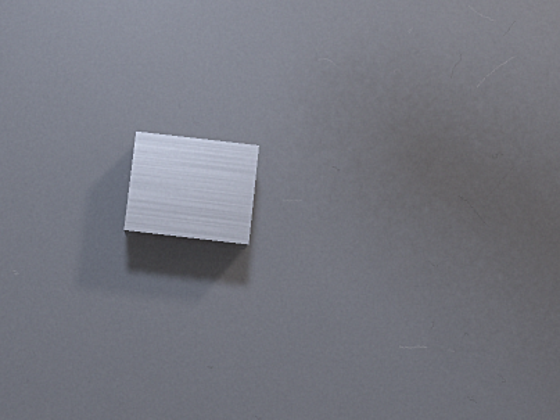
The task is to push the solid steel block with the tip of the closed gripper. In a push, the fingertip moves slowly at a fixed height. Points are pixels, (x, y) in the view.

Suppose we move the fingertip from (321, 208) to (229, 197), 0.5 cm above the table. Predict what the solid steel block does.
It slides along with almost no turn.
